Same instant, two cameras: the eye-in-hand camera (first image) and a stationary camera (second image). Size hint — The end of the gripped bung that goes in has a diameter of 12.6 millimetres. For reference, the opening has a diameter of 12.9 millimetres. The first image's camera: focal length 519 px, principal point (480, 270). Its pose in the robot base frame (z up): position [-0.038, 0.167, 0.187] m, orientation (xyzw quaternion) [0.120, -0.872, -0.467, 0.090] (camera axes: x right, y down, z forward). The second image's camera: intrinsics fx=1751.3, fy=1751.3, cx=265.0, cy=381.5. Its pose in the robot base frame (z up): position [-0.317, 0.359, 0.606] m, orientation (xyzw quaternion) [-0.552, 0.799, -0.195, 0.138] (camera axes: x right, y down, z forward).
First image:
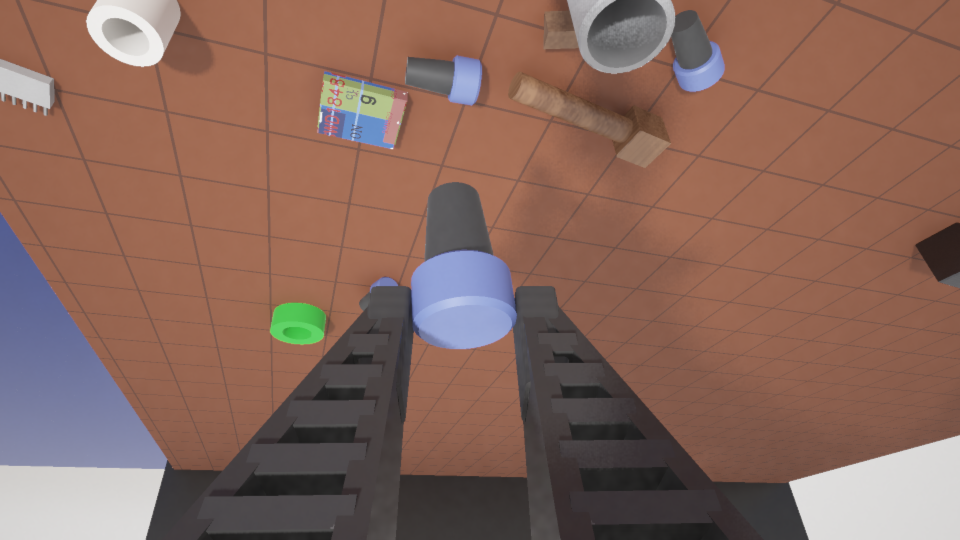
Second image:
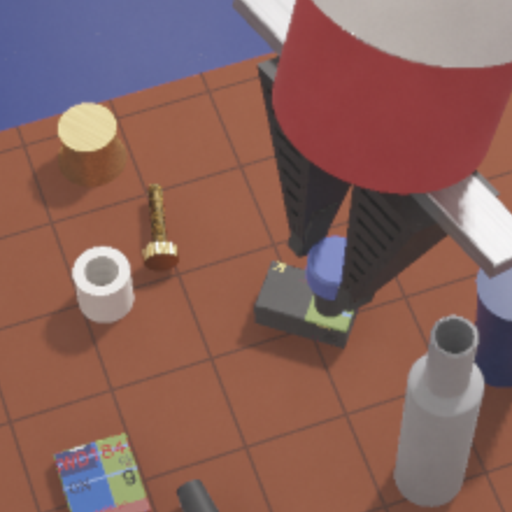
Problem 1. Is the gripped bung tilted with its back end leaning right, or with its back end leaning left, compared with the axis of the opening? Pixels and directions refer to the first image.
Right

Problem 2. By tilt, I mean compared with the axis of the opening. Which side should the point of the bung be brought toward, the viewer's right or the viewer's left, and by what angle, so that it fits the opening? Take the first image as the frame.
The viewer's right, 3°

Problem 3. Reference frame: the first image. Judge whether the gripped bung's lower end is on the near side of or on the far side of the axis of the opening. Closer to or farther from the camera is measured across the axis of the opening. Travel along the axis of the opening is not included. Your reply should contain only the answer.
Far side

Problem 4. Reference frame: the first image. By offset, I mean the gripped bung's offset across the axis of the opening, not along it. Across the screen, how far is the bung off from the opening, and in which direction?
34.8 mm to the left

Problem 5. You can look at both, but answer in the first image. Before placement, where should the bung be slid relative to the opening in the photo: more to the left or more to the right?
It should be slid more to the right.
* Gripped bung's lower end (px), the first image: (453, 200)
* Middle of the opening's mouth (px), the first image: (626, 33)
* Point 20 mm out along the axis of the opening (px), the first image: (654, 115)
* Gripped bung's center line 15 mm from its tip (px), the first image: (459, 262)
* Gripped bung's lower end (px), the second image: (330, 303)
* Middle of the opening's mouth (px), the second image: (454, 336)
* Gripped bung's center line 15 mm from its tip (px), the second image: (333, 281)
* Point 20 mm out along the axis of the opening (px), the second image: (460, 305)
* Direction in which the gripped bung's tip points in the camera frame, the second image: [-0.03, 0.43, 0.90]
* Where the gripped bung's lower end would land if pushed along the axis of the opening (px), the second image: (329, 319)
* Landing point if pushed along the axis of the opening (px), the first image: (452, 163)
